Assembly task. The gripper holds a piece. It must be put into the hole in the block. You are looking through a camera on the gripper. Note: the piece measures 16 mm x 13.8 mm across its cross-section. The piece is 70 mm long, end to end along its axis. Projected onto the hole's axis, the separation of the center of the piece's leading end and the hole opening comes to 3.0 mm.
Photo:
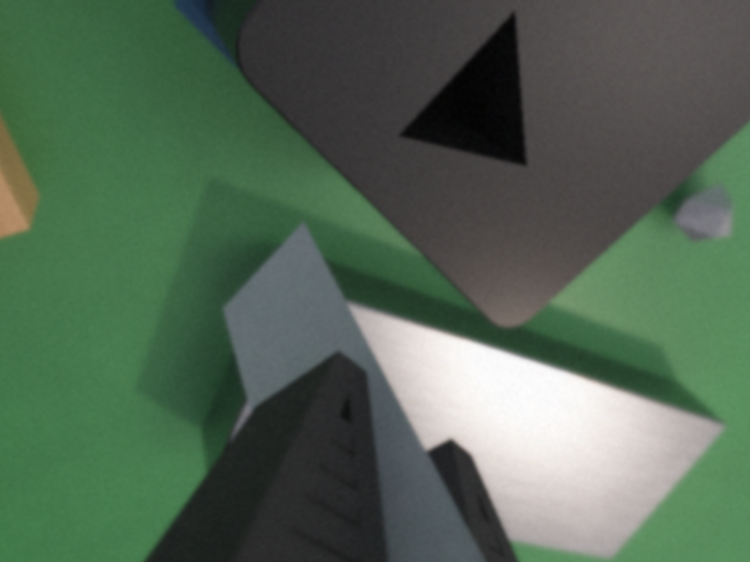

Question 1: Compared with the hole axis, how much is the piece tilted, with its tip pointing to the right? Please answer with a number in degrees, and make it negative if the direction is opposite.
-1.8

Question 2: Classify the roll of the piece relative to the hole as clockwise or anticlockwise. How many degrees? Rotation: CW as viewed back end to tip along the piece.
0.0 degrees

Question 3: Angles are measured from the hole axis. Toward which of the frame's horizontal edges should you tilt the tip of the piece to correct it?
Toward the bottom edge

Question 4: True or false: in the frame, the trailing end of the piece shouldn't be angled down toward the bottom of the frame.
True

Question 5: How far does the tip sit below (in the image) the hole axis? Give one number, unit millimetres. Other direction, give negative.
21

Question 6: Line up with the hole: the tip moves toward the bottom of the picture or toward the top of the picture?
Up

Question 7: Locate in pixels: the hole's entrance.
[480, 107]

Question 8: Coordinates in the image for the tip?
[286, 283]

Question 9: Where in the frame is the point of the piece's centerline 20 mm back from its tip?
[321, 366]

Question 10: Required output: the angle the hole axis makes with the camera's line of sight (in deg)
27.0

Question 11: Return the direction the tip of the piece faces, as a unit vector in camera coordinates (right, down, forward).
[-0.25, -0.62, 0.74]

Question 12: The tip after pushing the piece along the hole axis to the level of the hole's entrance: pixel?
[282, 274]
